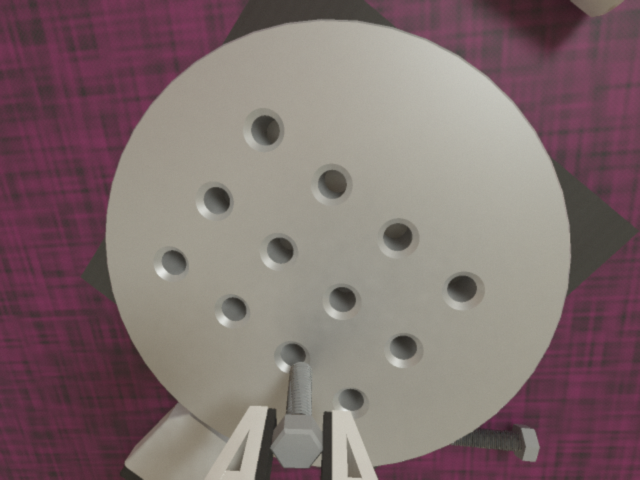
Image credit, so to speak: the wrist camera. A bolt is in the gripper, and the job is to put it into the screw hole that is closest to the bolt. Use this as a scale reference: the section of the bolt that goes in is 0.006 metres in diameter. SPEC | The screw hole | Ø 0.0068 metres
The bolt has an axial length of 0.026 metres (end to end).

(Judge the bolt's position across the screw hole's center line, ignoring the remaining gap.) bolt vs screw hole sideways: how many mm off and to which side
3.3 mm, right

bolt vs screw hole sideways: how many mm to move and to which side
3.3 mm, left

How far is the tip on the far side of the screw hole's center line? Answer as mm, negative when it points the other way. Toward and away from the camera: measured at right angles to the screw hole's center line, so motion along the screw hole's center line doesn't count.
2.4

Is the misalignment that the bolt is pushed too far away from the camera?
Yes

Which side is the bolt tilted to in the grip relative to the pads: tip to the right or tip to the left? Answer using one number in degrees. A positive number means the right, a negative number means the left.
-2

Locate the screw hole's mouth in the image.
[292, 357]

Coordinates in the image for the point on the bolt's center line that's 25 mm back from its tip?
[297, 447]

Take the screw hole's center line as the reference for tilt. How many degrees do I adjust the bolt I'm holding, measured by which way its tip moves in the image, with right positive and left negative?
9°

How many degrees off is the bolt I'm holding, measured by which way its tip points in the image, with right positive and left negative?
-9°

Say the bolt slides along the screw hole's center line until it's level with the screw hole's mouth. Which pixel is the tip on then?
[301, 369]

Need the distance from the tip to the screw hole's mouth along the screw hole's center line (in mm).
0.6 mm

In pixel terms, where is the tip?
[301, 371]

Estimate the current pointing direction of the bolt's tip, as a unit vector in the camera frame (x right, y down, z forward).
[-0.02, -0.27, 0.96]
